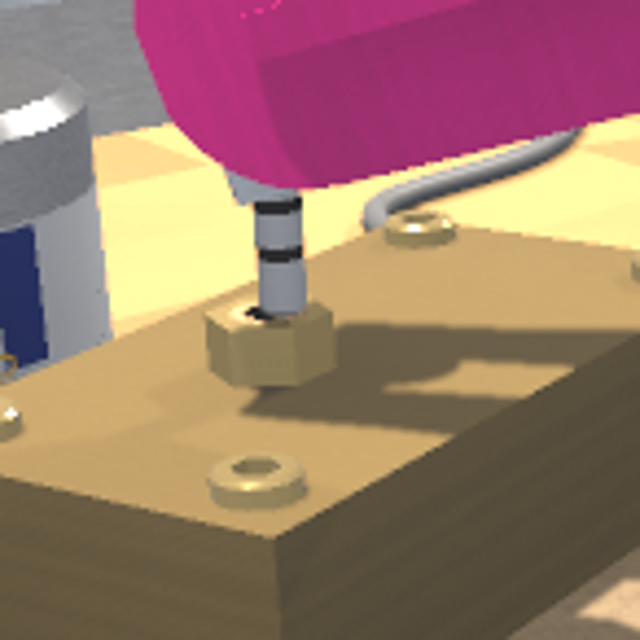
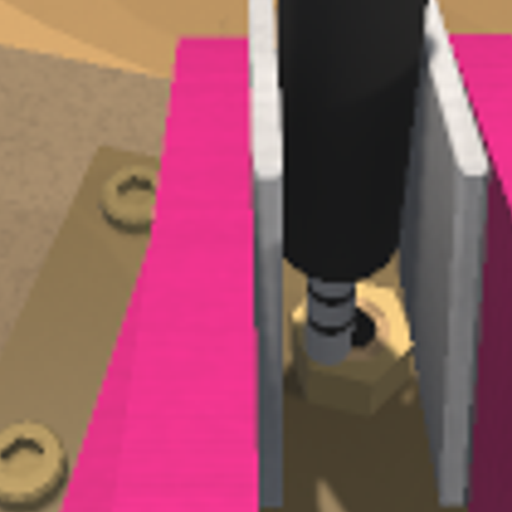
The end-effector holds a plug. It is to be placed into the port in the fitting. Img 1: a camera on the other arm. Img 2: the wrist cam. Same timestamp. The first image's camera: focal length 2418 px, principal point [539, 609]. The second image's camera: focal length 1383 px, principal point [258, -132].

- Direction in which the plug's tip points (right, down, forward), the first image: [0.02, 0.91, 0.41]
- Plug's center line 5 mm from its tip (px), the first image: [279, 245]
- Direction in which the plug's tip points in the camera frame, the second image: [-0.01, 0.79, 0.61]
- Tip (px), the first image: [284, 311]
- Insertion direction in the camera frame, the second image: [-0.01, 0.79, 0.61]
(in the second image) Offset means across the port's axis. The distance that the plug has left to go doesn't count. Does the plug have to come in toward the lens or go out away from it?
out
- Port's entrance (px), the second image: [352, 328]
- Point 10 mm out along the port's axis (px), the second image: [359, 245]
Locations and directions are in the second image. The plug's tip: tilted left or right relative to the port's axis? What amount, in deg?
0.4° left
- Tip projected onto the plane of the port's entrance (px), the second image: [326, 354]
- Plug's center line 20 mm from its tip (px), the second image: [340, 171]
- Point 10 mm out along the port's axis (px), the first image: [257, 179]
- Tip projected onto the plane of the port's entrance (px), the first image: [285, 322]
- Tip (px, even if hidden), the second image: [327, 347]
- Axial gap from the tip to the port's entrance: 0.8 mm
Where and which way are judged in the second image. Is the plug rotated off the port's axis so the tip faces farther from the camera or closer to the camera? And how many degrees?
0.3° farther
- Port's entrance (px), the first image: [268, 312]
